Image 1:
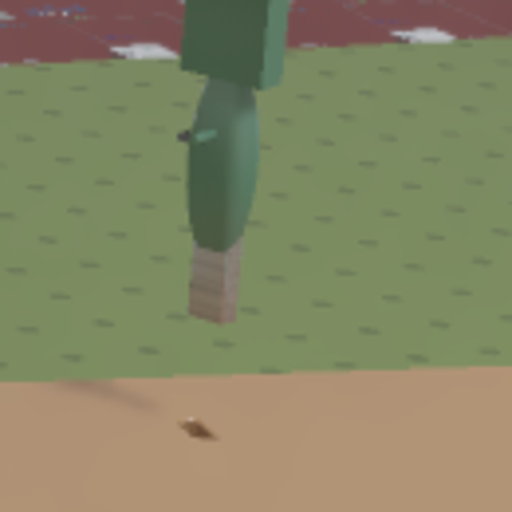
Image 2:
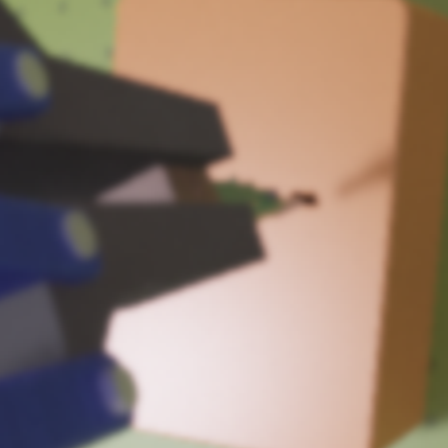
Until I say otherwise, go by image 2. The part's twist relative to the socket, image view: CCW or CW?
CCW
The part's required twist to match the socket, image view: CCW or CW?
CW
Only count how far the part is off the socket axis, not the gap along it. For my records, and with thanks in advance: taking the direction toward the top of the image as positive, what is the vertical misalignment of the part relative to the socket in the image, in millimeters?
-1 mm
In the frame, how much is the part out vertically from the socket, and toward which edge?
1 mm, toward the bottom edge
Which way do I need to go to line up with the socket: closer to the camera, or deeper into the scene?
Deeper into the scene.
